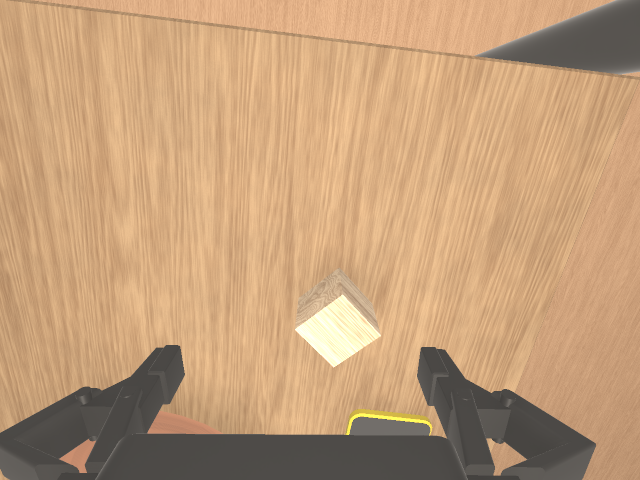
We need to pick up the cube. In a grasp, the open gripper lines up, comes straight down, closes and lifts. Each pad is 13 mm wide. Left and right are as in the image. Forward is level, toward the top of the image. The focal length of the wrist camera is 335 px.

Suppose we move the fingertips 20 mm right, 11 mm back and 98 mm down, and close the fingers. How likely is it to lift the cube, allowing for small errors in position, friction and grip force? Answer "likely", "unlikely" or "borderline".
unlikely

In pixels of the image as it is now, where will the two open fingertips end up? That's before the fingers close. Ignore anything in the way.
[266, 279] and [407, 280]

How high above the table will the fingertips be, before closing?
19 mm

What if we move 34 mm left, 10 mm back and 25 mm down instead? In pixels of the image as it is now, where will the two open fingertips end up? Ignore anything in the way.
[136, 343] and [334, 344]

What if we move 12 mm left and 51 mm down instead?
[195, 299] and [371, 300]
